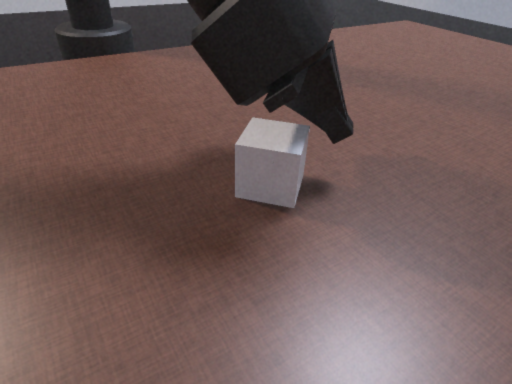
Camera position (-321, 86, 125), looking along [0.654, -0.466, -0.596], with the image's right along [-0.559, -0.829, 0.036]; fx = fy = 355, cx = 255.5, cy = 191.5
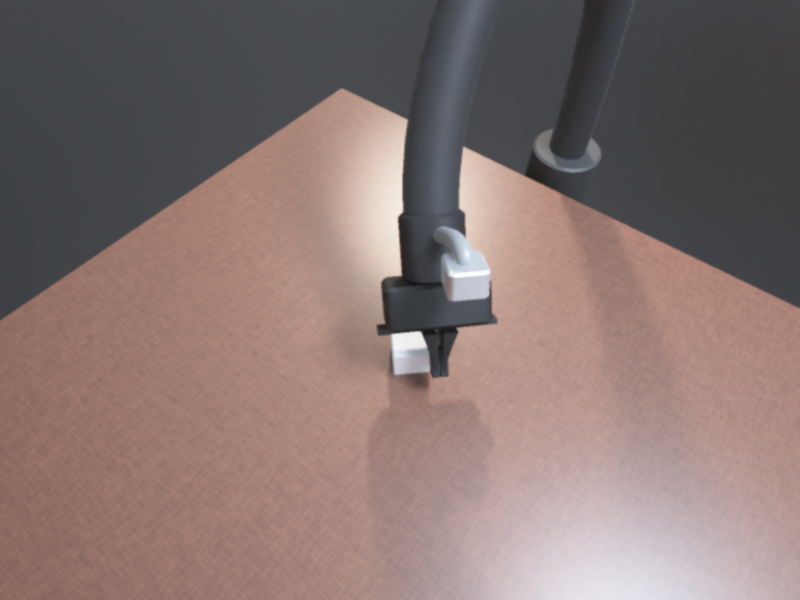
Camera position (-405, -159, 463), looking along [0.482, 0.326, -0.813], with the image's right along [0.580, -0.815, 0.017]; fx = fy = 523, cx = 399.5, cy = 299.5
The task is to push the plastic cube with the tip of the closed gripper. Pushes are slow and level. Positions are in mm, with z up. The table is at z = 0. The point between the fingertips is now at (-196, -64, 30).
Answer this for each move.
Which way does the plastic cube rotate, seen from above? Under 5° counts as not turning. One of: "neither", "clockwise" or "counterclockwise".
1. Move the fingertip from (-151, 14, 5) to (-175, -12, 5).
neither
